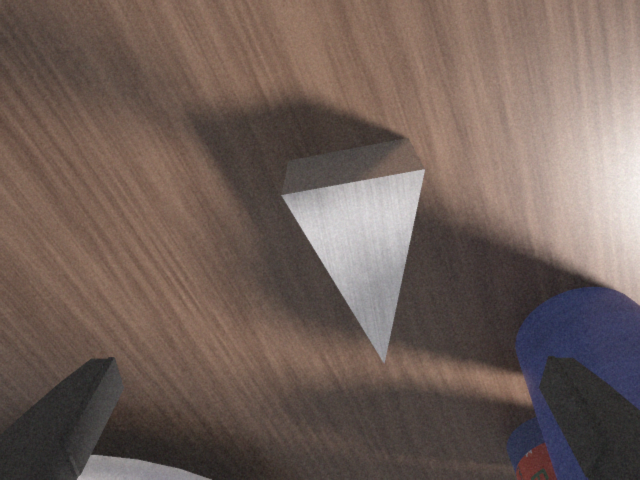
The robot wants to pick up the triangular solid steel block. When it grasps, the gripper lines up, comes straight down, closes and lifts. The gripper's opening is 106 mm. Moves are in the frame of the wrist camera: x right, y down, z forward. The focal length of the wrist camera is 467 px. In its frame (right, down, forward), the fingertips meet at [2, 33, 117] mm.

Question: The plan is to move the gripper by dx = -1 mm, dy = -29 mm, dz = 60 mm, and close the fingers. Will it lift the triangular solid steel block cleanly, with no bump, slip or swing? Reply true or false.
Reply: true

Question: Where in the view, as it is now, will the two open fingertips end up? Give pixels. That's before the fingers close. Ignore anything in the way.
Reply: [184, 252] and [463, 251]

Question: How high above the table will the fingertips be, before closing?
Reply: 17 mm

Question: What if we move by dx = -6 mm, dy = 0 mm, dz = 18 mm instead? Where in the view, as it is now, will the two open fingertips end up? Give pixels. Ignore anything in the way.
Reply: [124, 354] and [490, 353]

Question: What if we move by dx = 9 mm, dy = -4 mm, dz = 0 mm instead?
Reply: [156, 357] and [579, 356]

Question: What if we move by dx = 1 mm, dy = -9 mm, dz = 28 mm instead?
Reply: [162, 319] and [503, 318]

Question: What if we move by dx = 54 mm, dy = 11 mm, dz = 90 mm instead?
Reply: [326, 339] and [566, 338]

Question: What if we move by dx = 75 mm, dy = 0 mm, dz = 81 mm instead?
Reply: [376, 318] and [627, 317]

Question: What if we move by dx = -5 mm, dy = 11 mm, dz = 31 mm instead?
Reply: [147, 380] and [481, 379]

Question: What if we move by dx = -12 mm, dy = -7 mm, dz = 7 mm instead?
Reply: [87, 338] and [484, 337]
